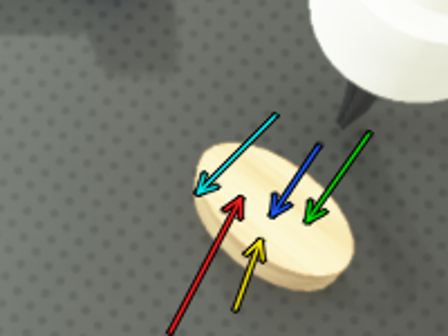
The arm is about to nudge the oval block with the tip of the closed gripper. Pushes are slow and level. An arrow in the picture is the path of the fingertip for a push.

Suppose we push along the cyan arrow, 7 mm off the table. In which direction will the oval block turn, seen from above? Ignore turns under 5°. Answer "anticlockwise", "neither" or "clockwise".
anticlockwise
